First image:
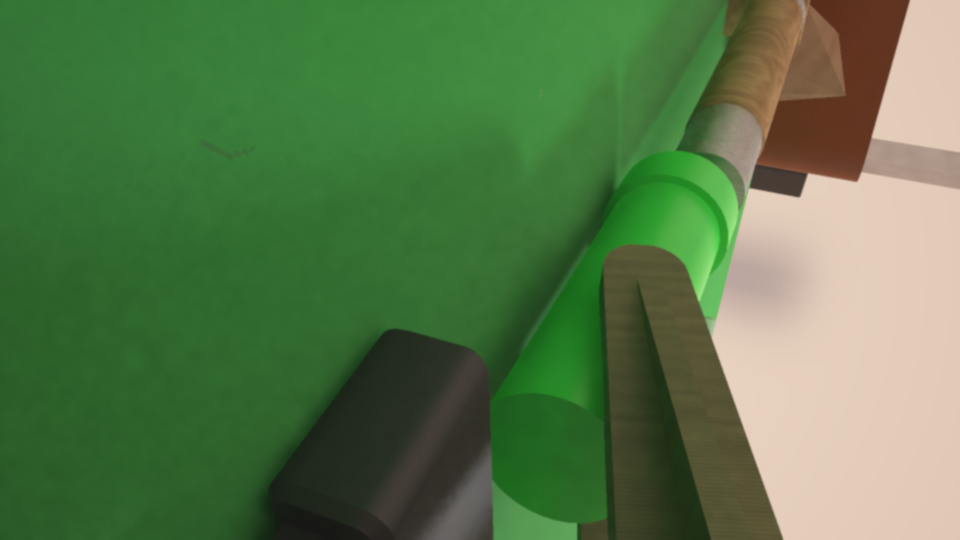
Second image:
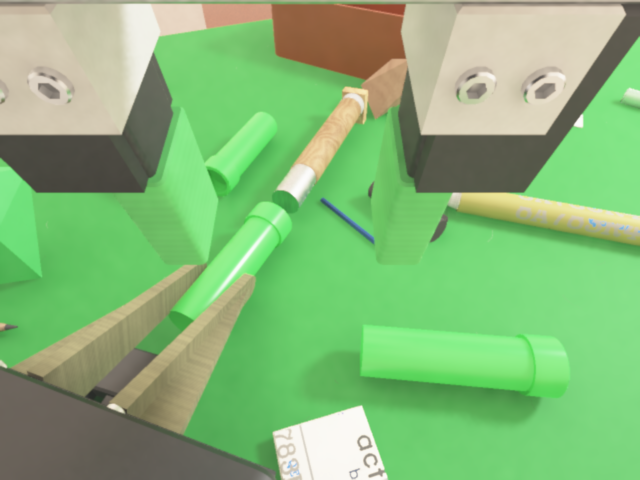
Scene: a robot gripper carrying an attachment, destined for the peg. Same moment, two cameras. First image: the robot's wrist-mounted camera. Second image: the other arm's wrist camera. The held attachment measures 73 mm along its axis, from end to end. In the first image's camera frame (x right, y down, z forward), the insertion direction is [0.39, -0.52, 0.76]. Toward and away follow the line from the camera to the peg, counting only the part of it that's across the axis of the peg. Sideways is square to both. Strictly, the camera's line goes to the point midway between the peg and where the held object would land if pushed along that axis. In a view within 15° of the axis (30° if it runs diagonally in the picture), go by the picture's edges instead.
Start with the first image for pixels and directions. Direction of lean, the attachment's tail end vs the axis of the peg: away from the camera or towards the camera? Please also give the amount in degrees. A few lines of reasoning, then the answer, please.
Leading end at (676, 206)
50 mm back along its center line: (605, 352)
If it were straight, that would be at (603, 368)
The difference has a component of 14.9 px towards the camera
At about 5.28 px/mm, that's 14.9 / 5.28 = 2.8 mm
Its tail end leans asin(2.8 / 50) = 3° that way, so its leading end points away from the camera
Answer: 3 deg towards

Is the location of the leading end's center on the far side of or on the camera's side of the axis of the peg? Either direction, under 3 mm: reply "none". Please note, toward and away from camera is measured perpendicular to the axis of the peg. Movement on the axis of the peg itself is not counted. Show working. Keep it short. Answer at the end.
The first image: leading end at (676, 206), peg at (702, 190)
The second image: leading end at (273, 218), peg at (285, 202)
Let g be the gap along the axis, d the offset away from the first image's camera, and s the offset to the right in the first image
s ≈ -3.3 mm
In the first image it looks 4.4 mm out along the axis: 0.48 g + 0.88 d + 0.02 s = 4.4
In the second image it looks 11.0 mm out along the axis: 0.73 g - 0.21 d - 0.65 s = 11.0
Solving: g = 11.7 mm, d = -1.3 mm
Answer: none
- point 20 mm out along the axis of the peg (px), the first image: (681, 239)
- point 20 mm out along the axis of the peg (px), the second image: (269, 225)
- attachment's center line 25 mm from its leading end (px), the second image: (249, 249)
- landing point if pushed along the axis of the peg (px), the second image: (282, 205)
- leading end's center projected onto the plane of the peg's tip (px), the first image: (688, 179)
